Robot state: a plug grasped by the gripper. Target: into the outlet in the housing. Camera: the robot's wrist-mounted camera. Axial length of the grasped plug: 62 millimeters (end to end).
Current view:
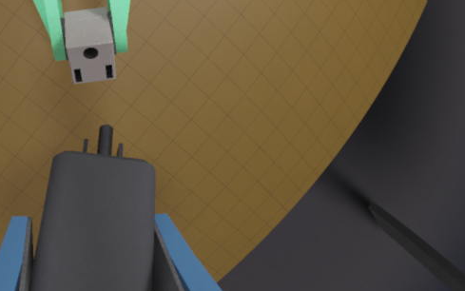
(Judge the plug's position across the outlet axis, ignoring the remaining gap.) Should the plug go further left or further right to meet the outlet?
left
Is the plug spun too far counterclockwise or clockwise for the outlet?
Clockwise
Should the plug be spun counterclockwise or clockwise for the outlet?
Counterclockwise
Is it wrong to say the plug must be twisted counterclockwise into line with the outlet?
No
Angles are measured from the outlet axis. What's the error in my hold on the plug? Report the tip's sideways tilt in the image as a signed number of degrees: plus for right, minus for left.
9°
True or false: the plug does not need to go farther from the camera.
True
